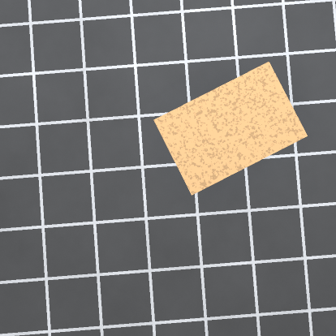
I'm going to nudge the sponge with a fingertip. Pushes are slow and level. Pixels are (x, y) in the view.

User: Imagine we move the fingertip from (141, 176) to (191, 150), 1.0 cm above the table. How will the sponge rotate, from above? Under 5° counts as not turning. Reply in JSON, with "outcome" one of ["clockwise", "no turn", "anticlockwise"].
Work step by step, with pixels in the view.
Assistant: In the view, it goes mostly right.
The center of mass is at (230, 129).
The push's line passes through the center of mass.
Pushing right, through the center of mass, slides it with almost no turn.
Answer: {"outcome": "no turn"}
